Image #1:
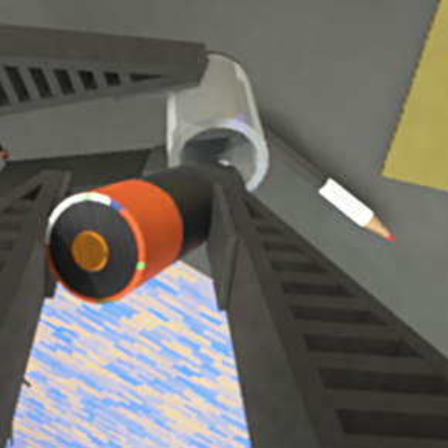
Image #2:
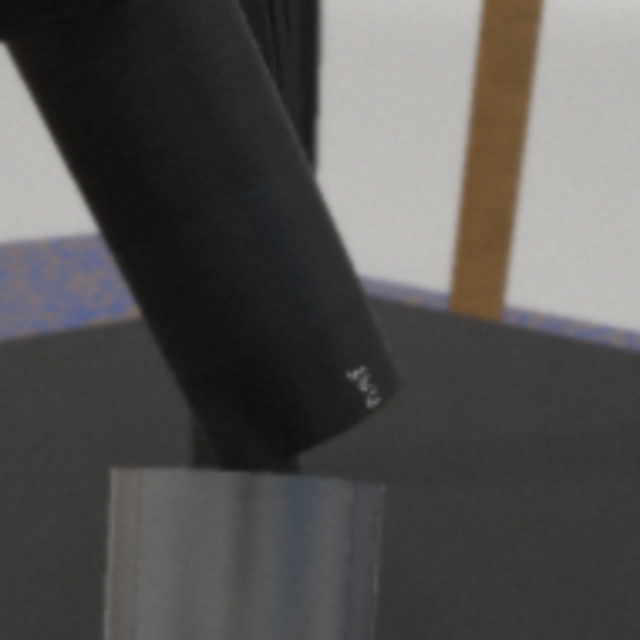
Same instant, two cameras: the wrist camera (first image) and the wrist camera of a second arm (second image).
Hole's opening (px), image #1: x=218, y=162
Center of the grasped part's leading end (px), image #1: x=212, y=193
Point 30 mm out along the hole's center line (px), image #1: x=227, y=227
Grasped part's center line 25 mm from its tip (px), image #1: x=180, y=208
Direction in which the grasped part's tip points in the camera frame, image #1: [0.39, -0.14, 0.91]
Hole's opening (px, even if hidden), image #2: x=248, y=477
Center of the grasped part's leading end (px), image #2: x=311, y=424
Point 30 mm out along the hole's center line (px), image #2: x=264, y=185
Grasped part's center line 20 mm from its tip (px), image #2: x=224, y=241
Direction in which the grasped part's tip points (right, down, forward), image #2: [0.43, 0.82, 0.37]
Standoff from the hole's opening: 5.7 mm
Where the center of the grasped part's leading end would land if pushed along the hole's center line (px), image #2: x=307, y=480
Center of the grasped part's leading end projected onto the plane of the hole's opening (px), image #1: x=210, y=182
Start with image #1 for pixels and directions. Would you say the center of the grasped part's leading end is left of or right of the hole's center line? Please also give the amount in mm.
2.8 mm left
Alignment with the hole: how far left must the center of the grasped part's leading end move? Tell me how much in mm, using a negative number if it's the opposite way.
-2.8
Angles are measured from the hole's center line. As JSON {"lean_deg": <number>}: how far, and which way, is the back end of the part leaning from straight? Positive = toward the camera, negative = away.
{"lean_deg": 29}
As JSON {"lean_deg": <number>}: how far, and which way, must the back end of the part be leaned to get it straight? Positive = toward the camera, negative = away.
{"lean_deg": -29}
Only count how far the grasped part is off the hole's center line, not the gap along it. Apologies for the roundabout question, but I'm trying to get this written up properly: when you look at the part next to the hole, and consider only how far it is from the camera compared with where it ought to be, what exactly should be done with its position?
Move it closer to the camera
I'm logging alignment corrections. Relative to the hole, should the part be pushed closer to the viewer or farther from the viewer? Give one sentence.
It should be pushed closer to the viewer.
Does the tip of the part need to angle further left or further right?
Further left
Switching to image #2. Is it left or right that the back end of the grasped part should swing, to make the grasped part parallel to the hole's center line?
Right
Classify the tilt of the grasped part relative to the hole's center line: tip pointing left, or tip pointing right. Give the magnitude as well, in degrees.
29 degrees right
